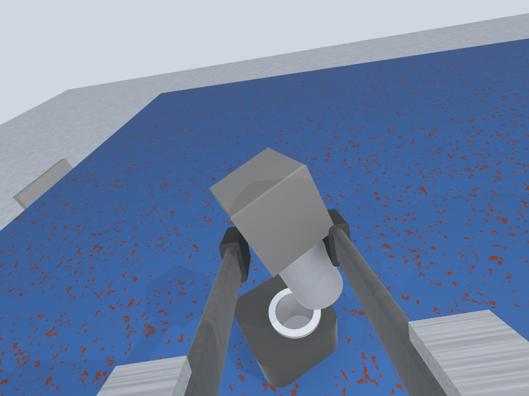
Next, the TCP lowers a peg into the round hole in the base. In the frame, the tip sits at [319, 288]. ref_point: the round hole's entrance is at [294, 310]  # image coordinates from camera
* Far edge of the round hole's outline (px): [292, 293]
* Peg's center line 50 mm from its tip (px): [278, 220]
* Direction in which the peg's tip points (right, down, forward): [0.45, 0.74, 0.51]
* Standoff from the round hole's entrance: 46.4 mm
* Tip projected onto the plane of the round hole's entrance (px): [324, 331]

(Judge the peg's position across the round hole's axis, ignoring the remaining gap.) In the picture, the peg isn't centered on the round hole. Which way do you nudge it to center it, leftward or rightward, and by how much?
Leftward, 16.4 mm

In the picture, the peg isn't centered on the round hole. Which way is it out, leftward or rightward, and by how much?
Rightward, 16.4 mm

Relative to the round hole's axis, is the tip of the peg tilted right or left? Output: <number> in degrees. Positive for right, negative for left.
16

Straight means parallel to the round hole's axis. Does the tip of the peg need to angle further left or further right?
Further left

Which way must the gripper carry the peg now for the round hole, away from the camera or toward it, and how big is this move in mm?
Away from the camera, 16.3 mm.

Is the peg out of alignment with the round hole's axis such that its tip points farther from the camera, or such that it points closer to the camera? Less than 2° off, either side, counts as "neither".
Closer

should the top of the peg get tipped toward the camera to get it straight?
yes
